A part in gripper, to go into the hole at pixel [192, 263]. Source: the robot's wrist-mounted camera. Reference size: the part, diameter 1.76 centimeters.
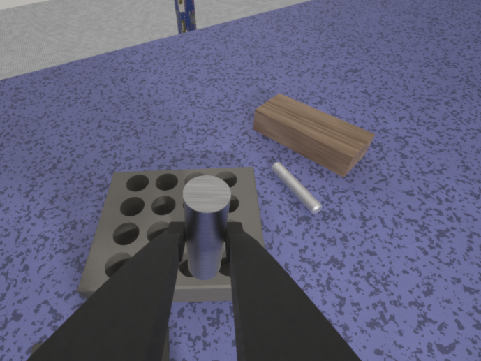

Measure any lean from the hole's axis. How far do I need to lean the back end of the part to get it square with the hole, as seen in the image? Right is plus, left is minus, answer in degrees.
-4.9°
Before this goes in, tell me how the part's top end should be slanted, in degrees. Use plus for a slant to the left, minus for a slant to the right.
+4.9°
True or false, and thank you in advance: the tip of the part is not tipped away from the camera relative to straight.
False
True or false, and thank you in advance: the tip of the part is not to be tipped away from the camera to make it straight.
True
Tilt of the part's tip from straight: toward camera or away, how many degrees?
Away, 1.6°
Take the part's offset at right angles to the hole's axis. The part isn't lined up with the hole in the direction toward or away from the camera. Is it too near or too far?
Too near
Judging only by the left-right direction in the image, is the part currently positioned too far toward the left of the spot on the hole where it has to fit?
No
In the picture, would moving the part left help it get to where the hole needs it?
Yes
